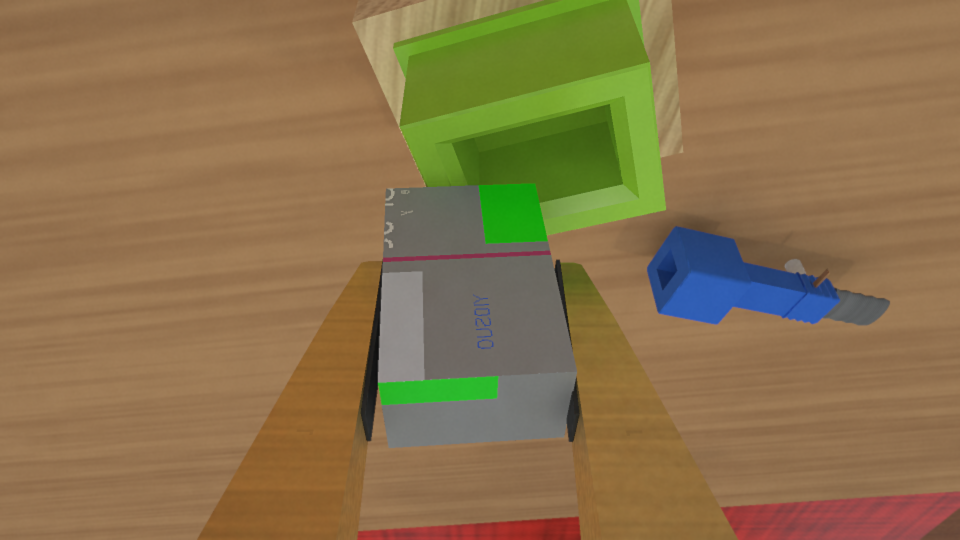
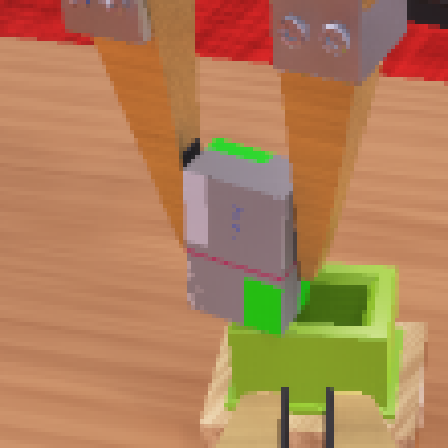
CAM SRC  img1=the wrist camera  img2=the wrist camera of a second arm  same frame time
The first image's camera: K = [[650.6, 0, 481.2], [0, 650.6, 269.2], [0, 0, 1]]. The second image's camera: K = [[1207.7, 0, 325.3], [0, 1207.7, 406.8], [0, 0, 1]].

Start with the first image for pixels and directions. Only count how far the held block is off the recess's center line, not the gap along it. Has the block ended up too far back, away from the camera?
Yes
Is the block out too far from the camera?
Yes
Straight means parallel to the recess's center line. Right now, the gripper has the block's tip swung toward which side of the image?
Left
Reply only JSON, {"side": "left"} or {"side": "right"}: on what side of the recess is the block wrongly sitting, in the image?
{"side": "left"}
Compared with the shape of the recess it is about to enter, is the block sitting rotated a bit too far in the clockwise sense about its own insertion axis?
Yes
